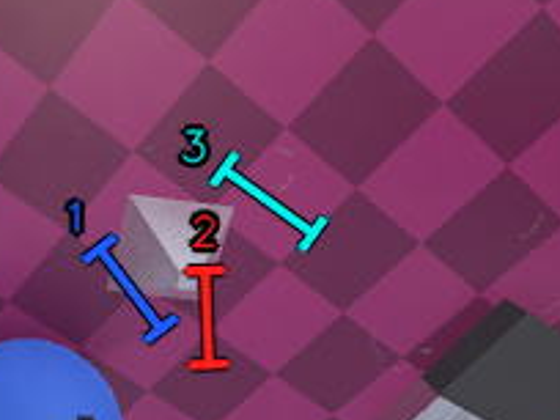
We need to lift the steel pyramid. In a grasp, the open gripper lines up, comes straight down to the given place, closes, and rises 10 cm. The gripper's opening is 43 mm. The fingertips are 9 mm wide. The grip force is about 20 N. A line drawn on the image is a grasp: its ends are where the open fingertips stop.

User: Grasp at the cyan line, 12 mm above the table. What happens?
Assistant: The fingers miss it, and close on air.
